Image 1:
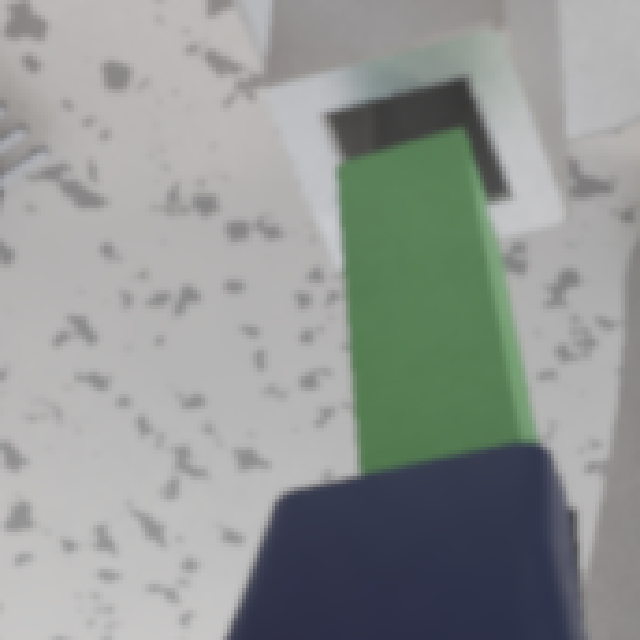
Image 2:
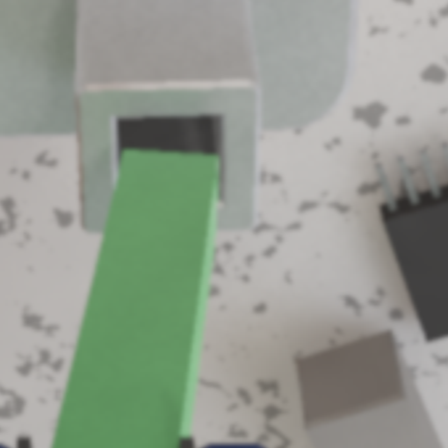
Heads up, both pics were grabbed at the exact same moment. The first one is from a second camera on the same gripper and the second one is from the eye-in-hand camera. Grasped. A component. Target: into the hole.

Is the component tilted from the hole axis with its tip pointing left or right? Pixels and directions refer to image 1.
left
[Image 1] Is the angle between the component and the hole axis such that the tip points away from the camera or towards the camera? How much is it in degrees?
9° away
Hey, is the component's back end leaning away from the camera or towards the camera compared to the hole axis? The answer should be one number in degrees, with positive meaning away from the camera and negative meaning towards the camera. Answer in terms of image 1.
-9
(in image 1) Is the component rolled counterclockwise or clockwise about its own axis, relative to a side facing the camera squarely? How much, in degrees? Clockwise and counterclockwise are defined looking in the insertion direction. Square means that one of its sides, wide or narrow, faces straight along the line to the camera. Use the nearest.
9° counterclockwise
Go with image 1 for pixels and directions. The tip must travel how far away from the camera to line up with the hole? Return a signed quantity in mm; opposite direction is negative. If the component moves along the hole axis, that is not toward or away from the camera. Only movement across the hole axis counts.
0.1
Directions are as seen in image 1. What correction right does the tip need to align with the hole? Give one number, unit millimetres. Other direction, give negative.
-0.1
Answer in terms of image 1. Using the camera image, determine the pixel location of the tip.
(417, 202)
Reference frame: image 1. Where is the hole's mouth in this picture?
(417, 156)
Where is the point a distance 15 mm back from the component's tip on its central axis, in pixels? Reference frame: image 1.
(434, 325)
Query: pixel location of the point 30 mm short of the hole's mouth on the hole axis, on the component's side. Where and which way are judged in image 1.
(408, 479)
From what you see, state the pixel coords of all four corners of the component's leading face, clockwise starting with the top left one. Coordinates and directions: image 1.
(334, 165), (462, 127), (498, 239), (373, 276)
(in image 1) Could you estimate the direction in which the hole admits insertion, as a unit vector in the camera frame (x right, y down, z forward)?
[0.00, -0.54, 0.84]
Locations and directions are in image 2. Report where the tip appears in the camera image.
(169, 194)
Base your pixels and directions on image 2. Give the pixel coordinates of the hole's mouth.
(168, 162)
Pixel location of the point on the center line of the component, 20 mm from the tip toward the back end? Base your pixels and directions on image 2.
(147, 319)
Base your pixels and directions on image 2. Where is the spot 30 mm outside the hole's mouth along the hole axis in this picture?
(181, 389)
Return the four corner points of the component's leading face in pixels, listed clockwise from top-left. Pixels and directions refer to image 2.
(123, 150), (218, 155), (215, 239), (122, 232)
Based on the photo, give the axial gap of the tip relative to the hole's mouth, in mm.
5.1
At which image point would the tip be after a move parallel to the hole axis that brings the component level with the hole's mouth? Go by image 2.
(168, 161)
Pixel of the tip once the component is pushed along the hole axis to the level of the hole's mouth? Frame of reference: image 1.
(418, 155)
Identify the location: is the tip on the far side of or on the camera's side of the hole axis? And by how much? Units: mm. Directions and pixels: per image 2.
0.1 mm to the camera's side
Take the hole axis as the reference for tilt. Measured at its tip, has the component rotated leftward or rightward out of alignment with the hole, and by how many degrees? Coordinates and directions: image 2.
Rightward, 6°
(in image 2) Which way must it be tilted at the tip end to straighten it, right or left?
left
